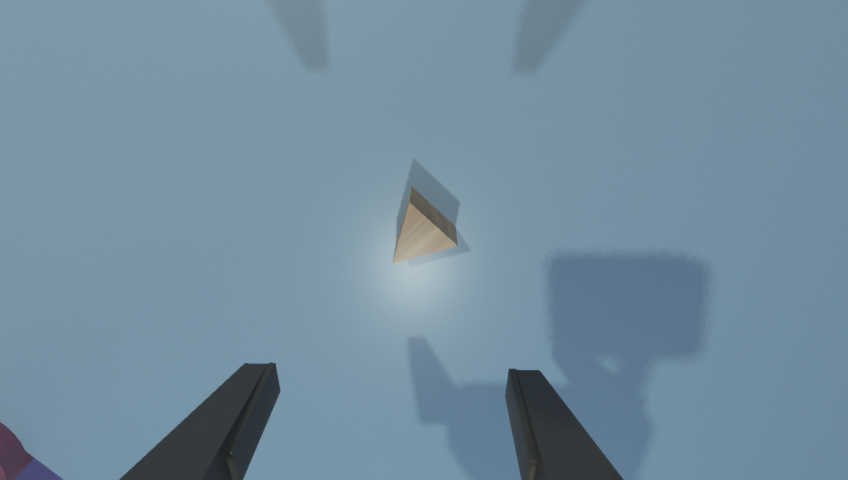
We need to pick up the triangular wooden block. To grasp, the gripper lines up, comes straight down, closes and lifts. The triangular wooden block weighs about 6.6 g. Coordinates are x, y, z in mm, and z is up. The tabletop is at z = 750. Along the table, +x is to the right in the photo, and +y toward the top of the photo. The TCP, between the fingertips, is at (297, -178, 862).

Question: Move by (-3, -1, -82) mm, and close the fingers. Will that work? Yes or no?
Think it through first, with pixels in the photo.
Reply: Open fingertips: (329, 251) and (473, 254)
Their height above the table: 30 mm
Way in: clear.
Between the pads: nothing. They close 8 mm short of it.
Answer: No

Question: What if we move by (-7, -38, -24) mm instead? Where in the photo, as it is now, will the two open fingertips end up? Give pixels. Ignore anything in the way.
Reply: (294, 404) and (469, 408)

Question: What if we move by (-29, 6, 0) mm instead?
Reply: (177, 360) and (408, 365)

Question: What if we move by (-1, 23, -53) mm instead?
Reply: (311, 231) and (486, 234)
